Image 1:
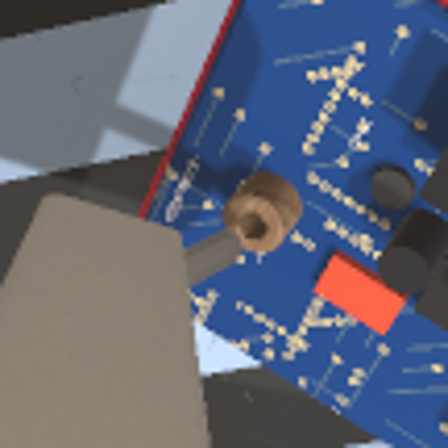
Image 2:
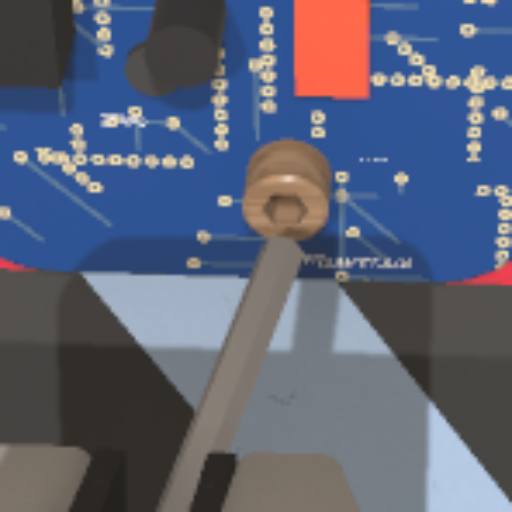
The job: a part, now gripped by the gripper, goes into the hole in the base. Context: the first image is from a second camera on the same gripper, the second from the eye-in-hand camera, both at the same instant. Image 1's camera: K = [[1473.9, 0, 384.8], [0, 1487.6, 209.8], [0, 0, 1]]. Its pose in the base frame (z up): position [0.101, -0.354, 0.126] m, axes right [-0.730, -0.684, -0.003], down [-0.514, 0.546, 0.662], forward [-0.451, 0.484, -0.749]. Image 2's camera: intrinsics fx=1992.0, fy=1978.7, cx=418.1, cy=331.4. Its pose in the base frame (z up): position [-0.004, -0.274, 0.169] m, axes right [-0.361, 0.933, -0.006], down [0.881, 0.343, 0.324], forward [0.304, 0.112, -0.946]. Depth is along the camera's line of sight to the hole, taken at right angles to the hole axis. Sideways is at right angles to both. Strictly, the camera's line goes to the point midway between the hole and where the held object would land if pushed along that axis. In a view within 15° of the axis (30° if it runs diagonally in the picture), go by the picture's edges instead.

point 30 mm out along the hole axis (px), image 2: [256, 471]

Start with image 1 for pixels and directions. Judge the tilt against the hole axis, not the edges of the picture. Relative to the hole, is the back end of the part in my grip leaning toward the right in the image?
No

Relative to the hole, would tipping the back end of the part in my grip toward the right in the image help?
Yes
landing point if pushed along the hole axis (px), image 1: [246, 224]
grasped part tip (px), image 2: [284, 247]
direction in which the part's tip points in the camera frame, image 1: [0.39, -0.23, 0.89]
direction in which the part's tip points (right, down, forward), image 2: [0.24, -0.76, 0.61]
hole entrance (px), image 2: [285, 211]
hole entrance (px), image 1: [251, 225]
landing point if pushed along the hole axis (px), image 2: [287, 216]
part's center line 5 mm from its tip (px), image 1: [205, 258]
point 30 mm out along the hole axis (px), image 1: [107, 399]
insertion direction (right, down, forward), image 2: [0.02, -0.66, 0.75]
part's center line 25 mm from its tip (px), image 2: [186, 498]

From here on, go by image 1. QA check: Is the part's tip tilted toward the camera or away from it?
The tip is tilted 11° away from the camera.

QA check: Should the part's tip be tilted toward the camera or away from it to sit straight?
The tip should be tilted 11° toward the camera.
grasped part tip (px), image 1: [229, 245]
